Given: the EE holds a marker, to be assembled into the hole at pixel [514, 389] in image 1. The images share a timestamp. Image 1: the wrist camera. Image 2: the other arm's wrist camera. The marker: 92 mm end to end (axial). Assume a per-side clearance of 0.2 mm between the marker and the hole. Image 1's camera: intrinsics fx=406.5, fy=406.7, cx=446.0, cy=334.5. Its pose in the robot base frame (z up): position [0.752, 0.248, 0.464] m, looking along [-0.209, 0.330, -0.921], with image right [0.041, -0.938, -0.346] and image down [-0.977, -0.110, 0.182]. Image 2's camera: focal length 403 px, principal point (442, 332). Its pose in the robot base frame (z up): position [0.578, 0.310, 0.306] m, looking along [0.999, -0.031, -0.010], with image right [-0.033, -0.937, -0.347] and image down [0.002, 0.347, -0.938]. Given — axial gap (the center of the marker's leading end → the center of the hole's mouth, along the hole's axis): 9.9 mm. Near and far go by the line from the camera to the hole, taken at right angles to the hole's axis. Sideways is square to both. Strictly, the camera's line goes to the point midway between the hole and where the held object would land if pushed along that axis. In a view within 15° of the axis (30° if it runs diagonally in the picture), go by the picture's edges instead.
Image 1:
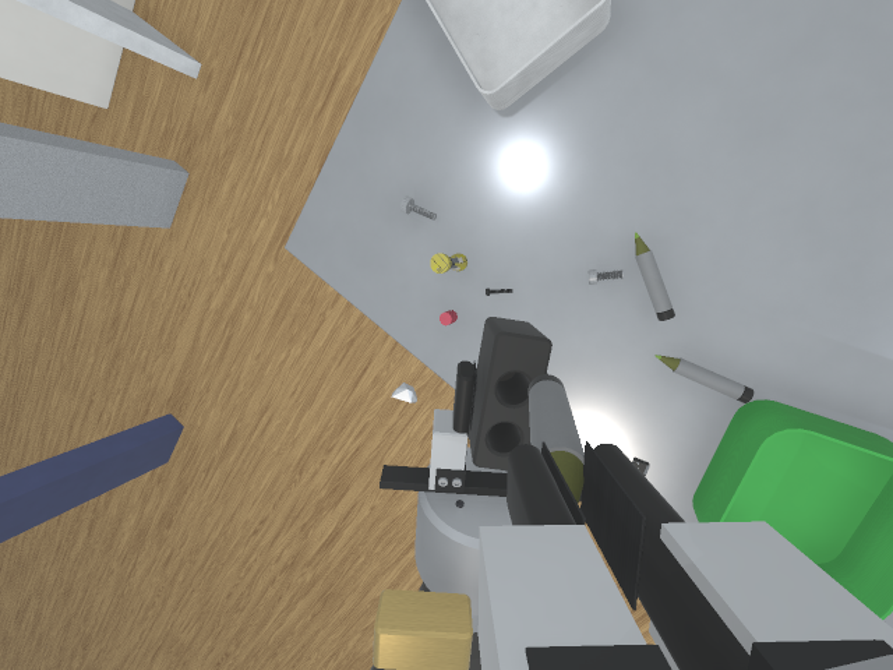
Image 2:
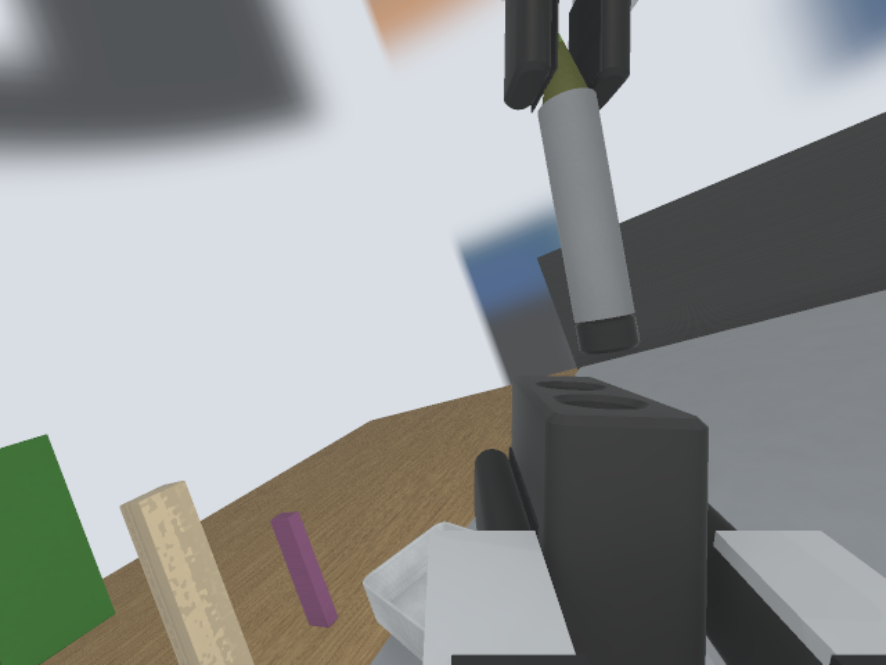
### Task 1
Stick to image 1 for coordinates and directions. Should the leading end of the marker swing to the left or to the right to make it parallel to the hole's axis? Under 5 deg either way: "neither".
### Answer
Left

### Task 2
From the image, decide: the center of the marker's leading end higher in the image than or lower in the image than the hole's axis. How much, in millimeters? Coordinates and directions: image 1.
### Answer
3.0 mm higher
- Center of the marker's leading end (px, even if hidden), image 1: (546, 390)
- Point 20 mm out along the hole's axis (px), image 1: (522, 405)
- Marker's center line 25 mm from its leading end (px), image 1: (549, 412)
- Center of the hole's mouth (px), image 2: (570, 385)
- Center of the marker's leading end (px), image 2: (609, 349)
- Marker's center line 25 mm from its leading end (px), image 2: (594, 262)
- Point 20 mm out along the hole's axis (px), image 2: (571, 312)
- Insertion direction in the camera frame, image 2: [-0.02, 1.00, 0.00]
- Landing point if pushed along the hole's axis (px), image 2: (609, 384)
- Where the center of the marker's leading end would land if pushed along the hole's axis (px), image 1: (540, 383)

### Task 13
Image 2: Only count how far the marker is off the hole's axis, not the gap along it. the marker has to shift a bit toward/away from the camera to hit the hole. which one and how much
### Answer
toward, 7.9 mm

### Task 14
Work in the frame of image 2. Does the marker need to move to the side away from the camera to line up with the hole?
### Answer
No
